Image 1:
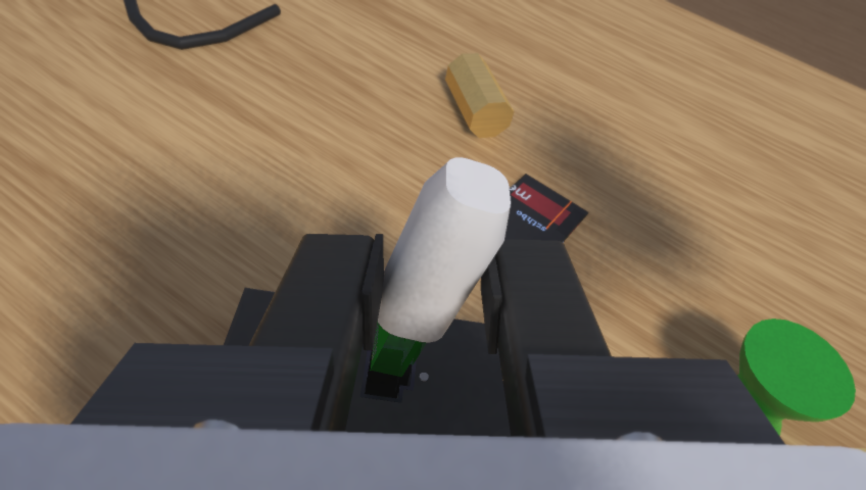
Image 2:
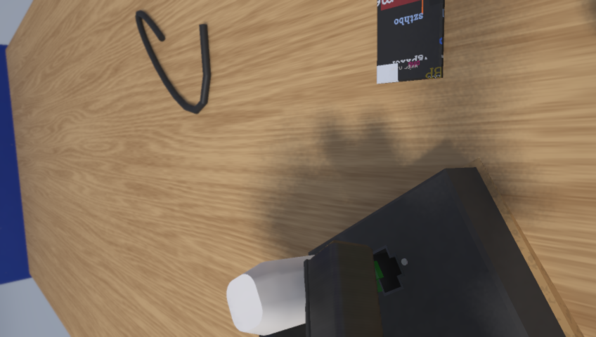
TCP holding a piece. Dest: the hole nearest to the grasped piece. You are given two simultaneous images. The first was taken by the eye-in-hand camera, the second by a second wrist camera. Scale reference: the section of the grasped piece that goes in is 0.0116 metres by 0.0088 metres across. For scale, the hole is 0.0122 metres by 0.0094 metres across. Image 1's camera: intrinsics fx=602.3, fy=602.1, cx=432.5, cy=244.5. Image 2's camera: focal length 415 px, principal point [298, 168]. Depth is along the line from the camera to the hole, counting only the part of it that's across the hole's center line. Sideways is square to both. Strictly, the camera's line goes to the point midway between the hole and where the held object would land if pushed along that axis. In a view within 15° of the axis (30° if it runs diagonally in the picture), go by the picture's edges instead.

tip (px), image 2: [366, 275]
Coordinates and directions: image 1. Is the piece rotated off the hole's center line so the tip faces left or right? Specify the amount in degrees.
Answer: left, 11°
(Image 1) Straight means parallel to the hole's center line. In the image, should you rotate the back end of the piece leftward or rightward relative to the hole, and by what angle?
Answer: Leftward, 11°
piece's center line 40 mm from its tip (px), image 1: [459, 219]
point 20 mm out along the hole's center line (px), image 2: [338, 282]
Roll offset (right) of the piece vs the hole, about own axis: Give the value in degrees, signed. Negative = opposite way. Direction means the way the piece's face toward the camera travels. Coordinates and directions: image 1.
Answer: 2
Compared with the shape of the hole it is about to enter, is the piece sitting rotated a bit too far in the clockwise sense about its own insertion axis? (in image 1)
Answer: No
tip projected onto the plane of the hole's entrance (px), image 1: [384, 371]
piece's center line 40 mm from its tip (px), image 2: [270, 296]
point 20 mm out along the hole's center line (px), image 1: [395, 315]
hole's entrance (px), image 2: [385, 270]
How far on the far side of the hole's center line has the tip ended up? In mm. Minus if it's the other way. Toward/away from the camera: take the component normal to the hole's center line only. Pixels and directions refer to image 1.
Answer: 0.0
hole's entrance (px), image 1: [384, 371]
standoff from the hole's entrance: 8.3 mm
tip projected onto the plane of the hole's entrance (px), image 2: [385, 270]
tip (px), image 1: [388, 349]
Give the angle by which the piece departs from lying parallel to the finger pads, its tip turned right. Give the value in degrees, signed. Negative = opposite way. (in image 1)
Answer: -19
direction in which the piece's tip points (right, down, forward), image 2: [0.68, 0.07, 0.73]
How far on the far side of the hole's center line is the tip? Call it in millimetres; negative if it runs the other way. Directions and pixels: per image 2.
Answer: 0.2
